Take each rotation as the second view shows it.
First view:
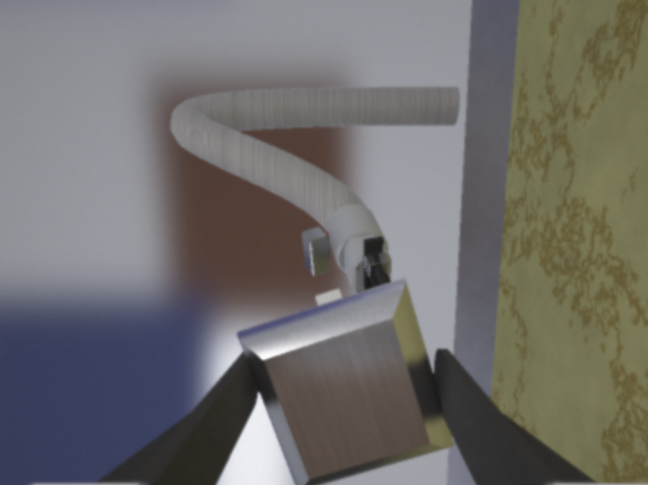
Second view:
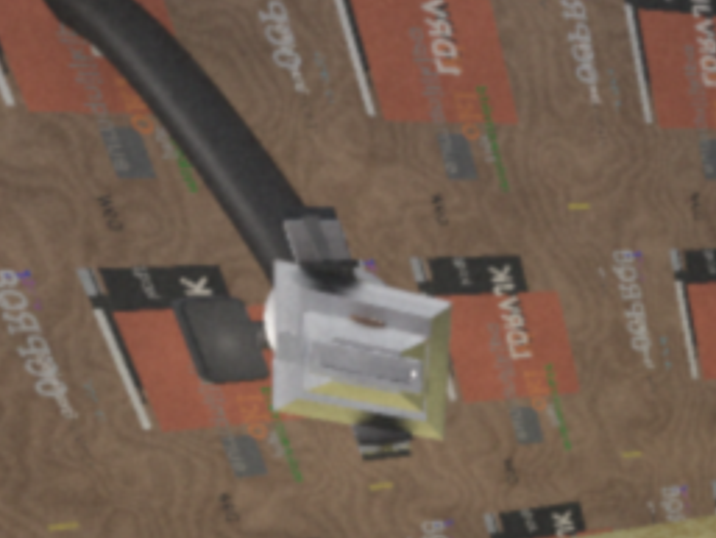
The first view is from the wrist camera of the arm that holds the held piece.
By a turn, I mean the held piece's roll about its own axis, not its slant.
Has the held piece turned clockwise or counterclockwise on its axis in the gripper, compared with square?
Clockwise
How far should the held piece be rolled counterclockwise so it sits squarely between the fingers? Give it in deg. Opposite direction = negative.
18
